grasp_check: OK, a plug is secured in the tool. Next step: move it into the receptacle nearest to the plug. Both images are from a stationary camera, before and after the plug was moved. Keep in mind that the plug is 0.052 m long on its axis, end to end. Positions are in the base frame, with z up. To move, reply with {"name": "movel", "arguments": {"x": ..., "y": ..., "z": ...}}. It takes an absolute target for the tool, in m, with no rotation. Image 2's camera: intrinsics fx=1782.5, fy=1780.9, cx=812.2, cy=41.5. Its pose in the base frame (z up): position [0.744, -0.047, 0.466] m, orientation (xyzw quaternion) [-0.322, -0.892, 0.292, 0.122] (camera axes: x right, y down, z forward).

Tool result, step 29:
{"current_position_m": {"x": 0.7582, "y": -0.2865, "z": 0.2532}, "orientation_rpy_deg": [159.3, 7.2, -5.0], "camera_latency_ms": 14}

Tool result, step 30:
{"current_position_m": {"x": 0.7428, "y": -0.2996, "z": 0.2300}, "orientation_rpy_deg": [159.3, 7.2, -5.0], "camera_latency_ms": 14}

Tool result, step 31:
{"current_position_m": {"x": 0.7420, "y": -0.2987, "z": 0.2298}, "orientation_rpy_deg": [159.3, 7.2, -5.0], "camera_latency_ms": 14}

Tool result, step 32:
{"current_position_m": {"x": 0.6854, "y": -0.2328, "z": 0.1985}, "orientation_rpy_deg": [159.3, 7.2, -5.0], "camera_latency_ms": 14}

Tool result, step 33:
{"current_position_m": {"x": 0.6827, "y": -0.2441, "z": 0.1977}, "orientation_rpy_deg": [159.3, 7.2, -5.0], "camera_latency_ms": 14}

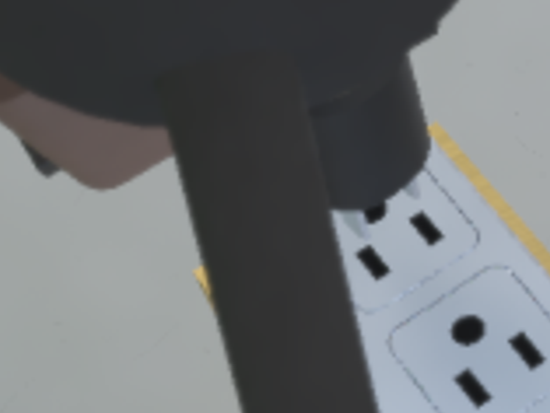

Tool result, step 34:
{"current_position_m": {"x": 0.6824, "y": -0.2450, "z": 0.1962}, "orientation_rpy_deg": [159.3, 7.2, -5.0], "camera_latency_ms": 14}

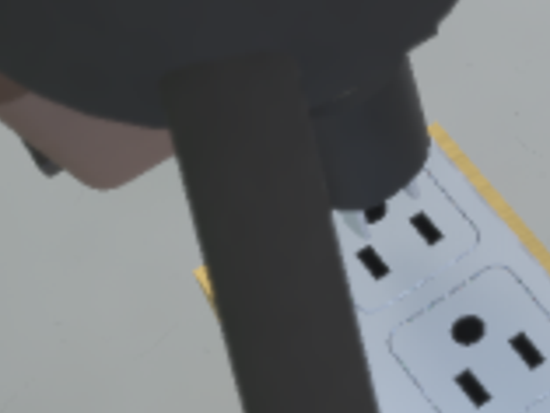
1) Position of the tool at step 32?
{"x": 0.6854, "y": -0.2328, "z": 0.1985}

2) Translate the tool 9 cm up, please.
{"name": "movel", "arguments": {"x": 0.6824, "y": -0.2450, "z": 0.2862}}
